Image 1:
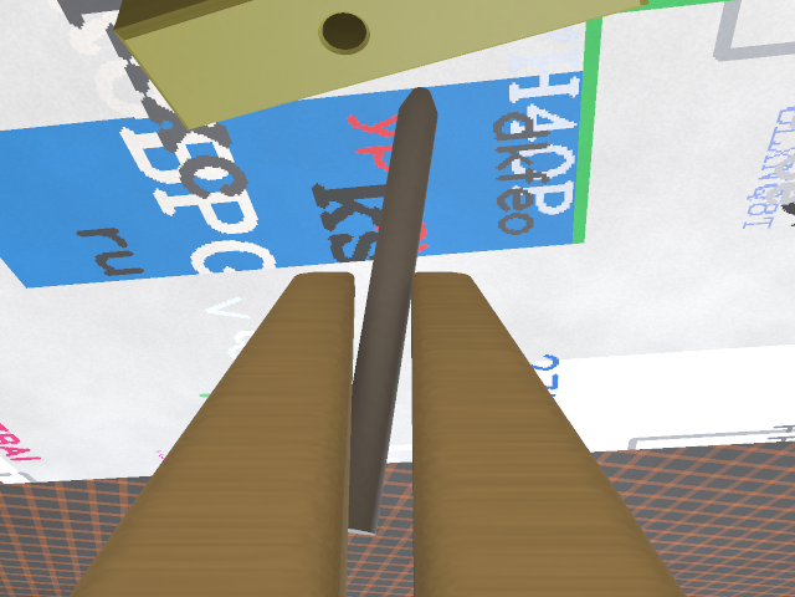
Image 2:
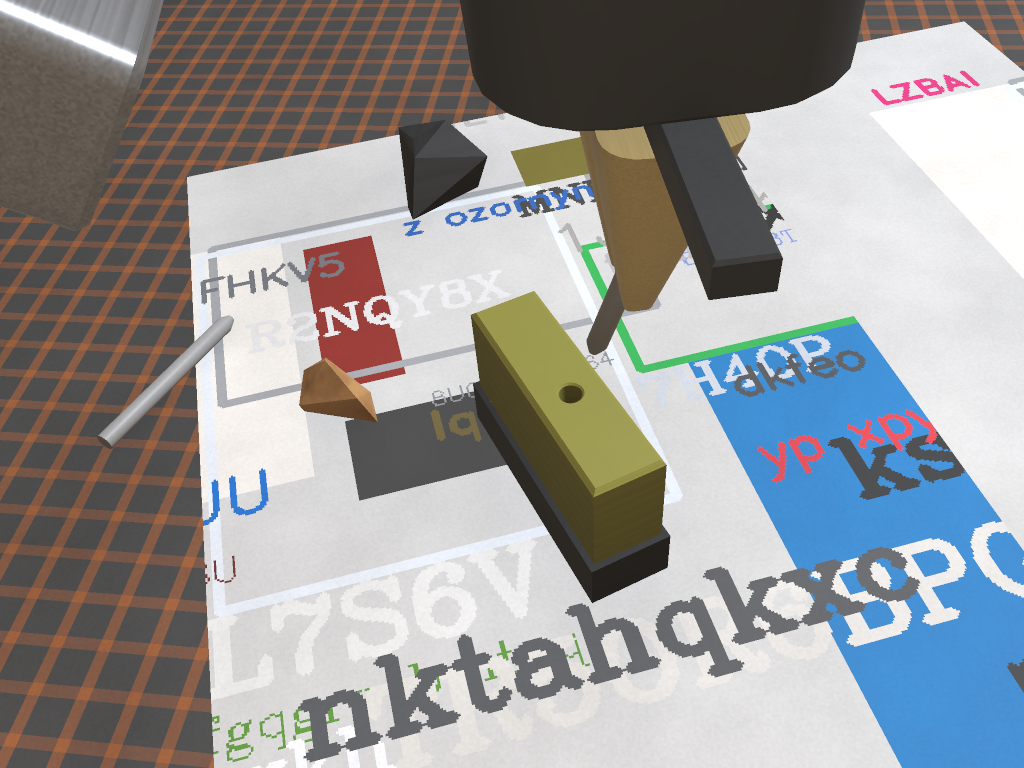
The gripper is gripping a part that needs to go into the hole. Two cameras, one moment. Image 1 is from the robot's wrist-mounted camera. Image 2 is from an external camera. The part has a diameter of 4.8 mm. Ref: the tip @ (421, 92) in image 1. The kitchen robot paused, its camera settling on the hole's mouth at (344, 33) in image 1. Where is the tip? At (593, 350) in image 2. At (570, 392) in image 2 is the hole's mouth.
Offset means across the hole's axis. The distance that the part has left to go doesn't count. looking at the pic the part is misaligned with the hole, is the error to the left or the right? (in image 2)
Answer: to the right

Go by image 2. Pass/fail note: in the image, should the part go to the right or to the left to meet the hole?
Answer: To the left

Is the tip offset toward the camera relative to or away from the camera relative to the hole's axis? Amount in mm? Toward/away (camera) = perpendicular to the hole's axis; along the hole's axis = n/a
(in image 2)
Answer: Away, 9.9 mm

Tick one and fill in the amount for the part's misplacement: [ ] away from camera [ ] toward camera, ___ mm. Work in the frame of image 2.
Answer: Away from camera, 9.9 mm

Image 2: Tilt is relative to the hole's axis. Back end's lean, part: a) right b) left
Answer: a

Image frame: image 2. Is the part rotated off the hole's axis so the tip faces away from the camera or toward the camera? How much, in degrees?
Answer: Away, 6.3°
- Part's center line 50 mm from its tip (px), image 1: (354, 518)
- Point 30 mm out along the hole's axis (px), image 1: (332, 236)
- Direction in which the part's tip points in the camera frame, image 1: [0.14, -0.93, 0.34]
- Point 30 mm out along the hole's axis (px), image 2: (566, 287)
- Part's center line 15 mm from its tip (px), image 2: (612, 306)
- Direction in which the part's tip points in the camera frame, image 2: [-0.20, 0.57, 0.80]
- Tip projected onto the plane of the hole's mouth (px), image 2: (593, 358)
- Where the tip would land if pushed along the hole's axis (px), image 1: (421, 79)
